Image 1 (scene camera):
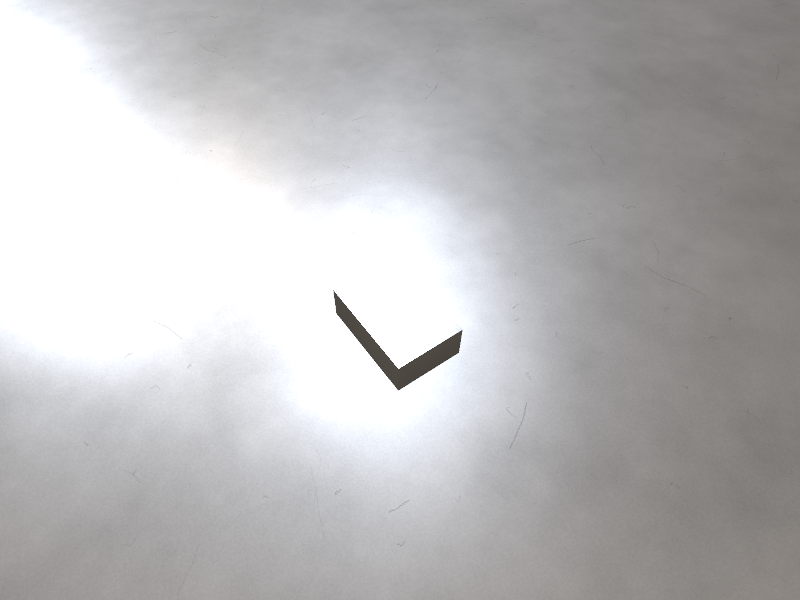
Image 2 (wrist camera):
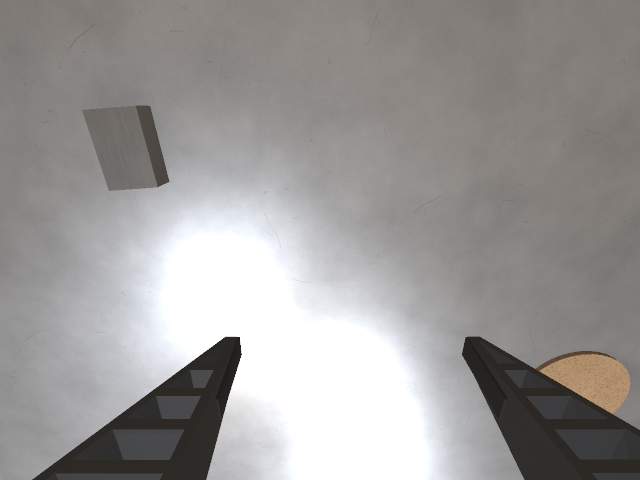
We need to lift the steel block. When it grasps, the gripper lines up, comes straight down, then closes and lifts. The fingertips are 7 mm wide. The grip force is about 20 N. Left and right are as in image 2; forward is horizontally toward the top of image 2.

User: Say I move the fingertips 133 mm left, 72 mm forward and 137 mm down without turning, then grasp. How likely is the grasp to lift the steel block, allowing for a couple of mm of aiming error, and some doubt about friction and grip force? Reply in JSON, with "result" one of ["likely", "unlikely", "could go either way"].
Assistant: {"result": "could go either way"}
